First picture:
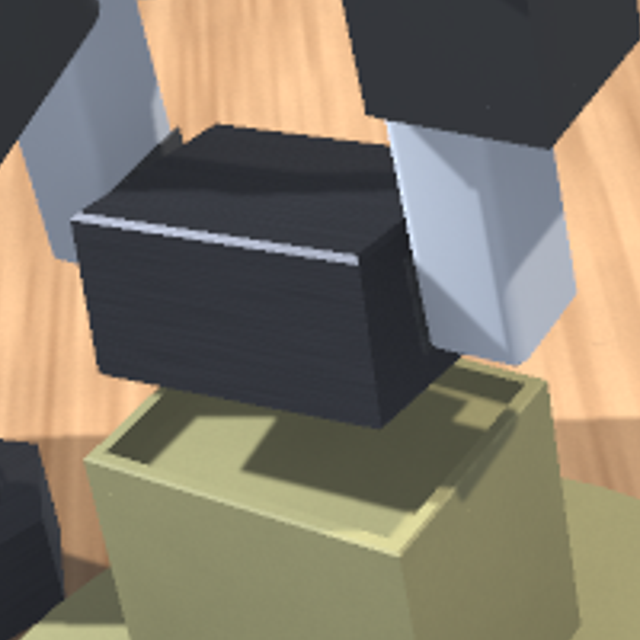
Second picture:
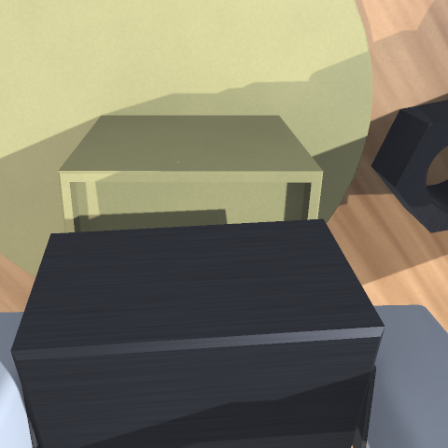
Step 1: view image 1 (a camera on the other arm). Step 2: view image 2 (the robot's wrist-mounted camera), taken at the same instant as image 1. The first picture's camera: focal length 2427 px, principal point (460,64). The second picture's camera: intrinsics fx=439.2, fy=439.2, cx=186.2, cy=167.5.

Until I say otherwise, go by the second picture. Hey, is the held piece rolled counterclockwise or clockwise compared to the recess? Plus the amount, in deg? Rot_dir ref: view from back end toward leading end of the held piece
Counterclockwise, 1°

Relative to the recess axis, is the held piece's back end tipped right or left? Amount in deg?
Right, 4°

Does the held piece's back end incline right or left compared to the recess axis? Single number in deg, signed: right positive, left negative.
4

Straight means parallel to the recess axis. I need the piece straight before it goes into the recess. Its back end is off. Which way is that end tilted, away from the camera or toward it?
Away from the camera.
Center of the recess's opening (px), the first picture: (315,417)
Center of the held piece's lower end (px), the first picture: (305,348)
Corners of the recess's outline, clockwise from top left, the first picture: (104,451), (248,311), (526,383), (393,540)
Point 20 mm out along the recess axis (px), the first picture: (290,290)
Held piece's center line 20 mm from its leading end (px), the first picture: (283,204)
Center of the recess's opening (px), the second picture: (190,258)
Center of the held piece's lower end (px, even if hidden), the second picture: (190,295)
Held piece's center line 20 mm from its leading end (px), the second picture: (200,404)
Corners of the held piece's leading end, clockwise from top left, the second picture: (57,234), (316,220), (298,344), (82,359)
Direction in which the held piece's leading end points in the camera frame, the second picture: [-0.06, -0.48, 0.87]
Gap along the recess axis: 11 mm
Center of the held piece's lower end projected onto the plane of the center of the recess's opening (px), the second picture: (190,261)
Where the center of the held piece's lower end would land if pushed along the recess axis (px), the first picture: (318,415)

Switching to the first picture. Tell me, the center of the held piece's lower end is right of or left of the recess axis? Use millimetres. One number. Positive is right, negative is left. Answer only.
0
